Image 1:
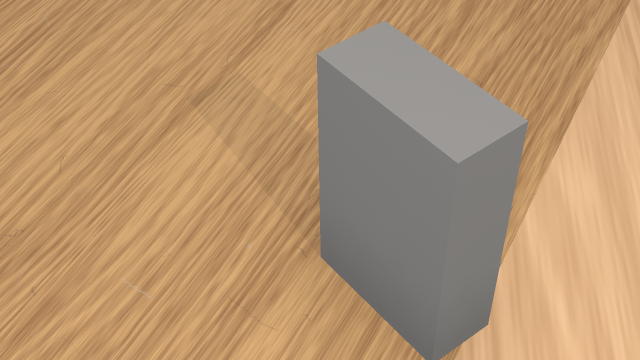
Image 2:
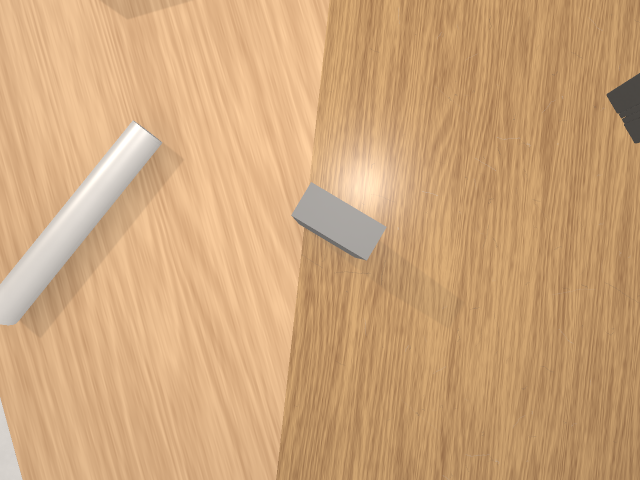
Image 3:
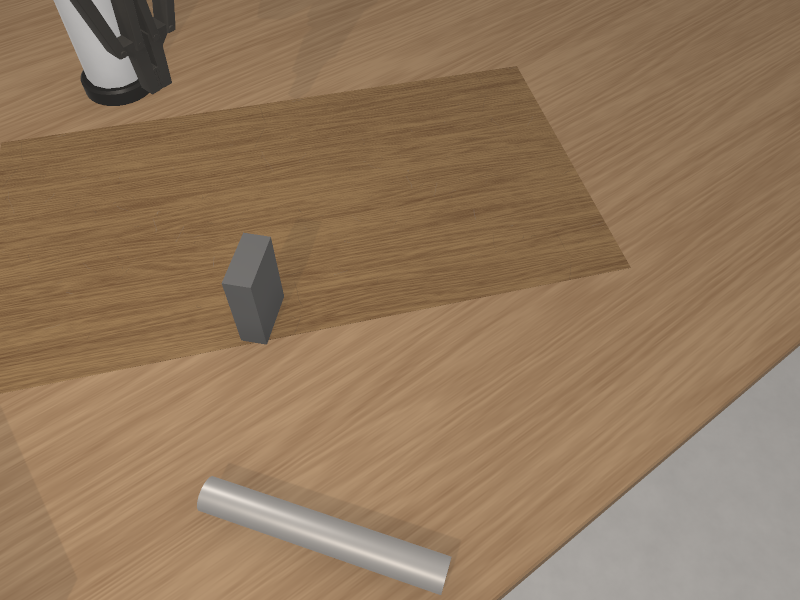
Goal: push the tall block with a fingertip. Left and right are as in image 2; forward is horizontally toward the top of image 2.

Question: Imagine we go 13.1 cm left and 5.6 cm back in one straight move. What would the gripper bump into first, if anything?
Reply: Nothing
